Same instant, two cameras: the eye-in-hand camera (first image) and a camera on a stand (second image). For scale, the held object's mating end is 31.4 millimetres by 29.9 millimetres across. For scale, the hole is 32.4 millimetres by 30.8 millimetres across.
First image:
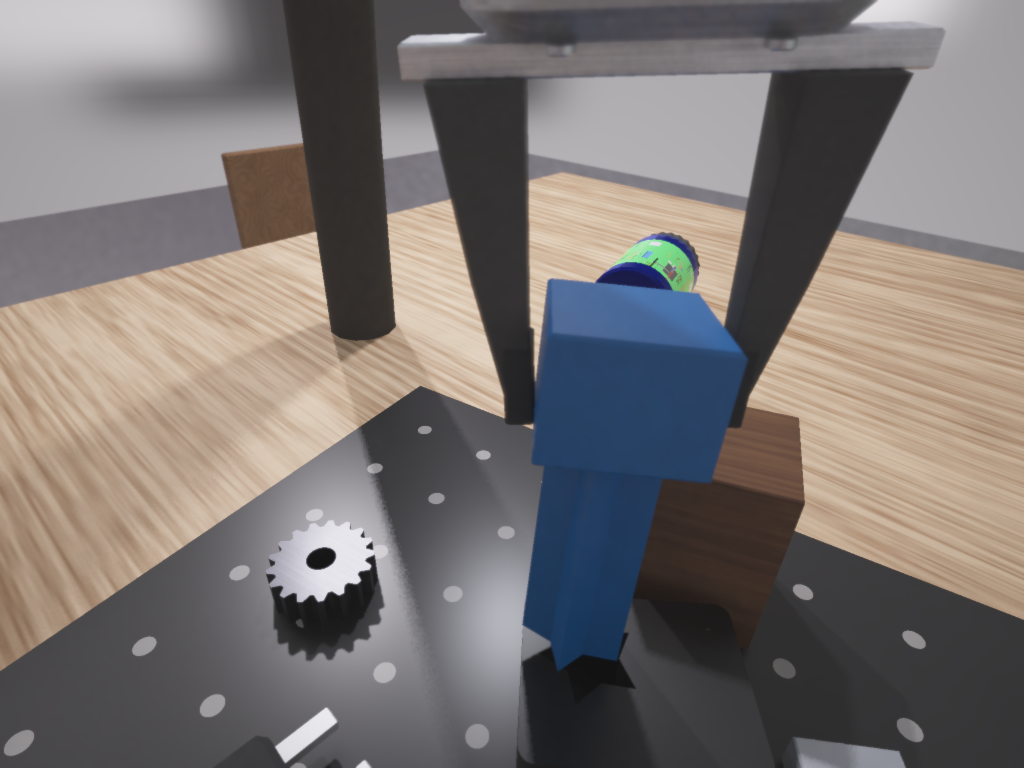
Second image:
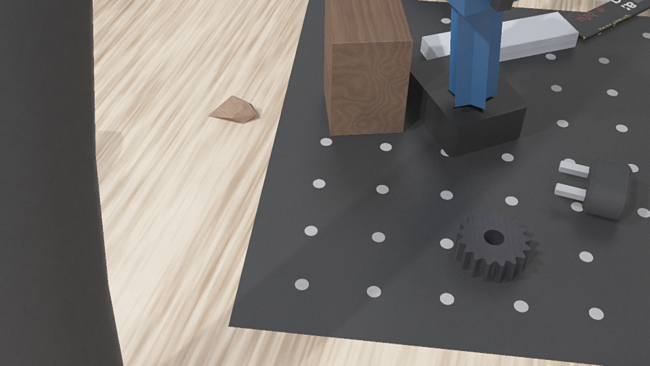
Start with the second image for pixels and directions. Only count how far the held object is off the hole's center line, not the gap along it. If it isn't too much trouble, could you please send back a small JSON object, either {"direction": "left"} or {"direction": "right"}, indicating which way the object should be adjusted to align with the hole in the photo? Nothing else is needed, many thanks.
{"direction": "left"}

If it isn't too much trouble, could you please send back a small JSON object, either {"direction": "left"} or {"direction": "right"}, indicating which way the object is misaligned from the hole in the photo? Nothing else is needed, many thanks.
{"direction": "right"}

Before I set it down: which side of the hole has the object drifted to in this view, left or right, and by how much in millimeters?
Right, 0.9 millimeters

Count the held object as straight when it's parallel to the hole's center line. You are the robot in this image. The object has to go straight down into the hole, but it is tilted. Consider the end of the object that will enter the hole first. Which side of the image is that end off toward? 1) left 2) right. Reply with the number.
2

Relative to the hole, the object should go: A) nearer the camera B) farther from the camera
B

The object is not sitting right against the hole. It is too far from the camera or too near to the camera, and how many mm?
Too near to the camera, by 7.2 mm.
